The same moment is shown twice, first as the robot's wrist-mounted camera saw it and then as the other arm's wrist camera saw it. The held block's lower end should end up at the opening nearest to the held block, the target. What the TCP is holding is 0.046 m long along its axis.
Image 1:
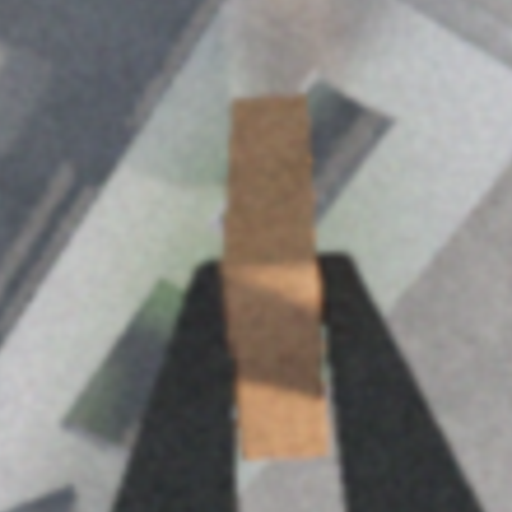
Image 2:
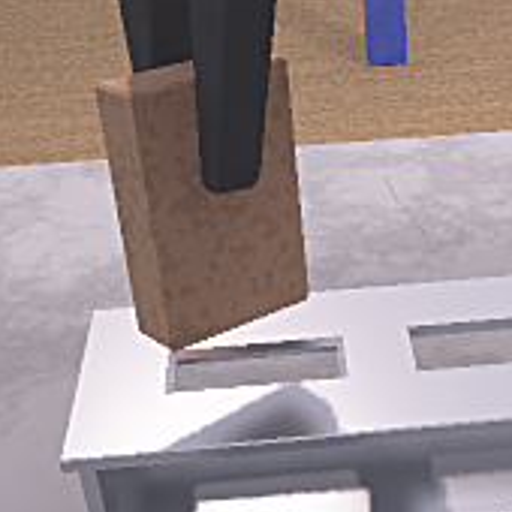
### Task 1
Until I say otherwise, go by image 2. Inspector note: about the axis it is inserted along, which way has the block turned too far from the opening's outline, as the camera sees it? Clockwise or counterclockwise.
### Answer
counterclockwise
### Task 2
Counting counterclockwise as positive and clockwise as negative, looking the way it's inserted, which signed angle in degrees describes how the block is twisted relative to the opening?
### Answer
35.6°
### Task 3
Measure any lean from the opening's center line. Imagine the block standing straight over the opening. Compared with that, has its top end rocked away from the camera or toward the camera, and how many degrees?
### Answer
Away from the camera, 3.4 degrees.
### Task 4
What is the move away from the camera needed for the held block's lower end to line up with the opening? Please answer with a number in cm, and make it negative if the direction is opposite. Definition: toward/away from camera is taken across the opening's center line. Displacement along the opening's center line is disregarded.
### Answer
0.59
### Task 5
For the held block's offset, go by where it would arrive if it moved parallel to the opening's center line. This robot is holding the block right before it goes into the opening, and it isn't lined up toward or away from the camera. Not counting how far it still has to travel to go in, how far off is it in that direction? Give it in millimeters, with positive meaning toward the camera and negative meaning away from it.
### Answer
+5.9 mm
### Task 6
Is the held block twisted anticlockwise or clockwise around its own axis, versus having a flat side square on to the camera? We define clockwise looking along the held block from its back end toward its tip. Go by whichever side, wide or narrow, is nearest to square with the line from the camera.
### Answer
anticlockwise
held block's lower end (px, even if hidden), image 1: (275, 180)
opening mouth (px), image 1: (298, 173)
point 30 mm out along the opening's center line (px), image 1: (292, 271)
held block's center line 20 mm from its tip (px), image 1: (276, 252)
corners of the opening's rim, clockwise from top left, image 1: (316, 80), (385, 121), (281, 260), (215, 223)
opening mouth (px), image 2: (256, 364)
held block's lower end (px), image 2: (226, 317)
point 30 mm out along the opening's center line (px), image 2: (238, 224)
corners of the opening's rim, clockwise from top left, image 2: (175, 353), (336, 339), (340, 374), (171, 389)
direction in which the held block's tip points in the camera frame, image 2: [0.04, 0.85, 0.52]
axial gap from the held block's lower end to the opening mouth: 1.43 cm
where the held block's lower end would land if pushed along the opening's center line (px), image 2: (235, 382)
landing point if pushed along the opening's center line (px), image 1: (279, 138)
